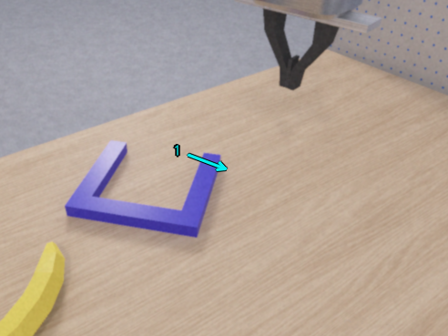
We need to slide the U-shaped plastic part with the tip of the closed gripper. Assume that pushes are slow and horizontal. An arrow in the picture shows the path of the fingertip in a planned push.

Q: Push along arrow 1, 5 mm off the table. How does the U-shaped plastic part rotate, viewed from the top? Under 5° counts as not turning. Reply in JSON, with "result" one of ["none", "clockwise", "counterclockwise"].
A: {"result": "clockwise"}
